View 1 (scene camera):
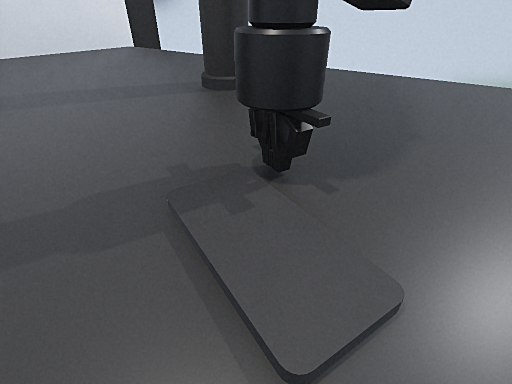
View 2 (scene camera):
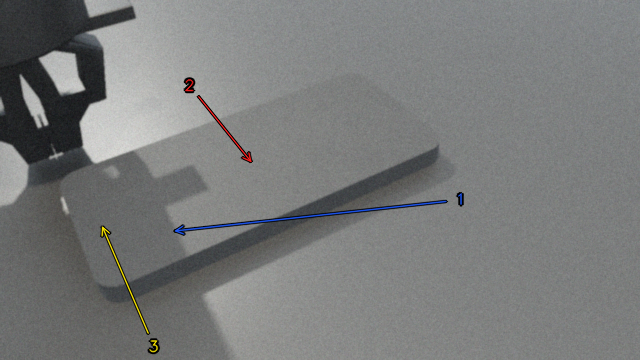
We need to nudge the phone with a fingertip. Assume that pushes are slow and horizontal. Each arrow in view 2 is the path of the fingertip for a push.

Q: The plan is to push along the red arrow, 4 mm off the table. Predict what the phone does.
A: It slides along with almost no turn.
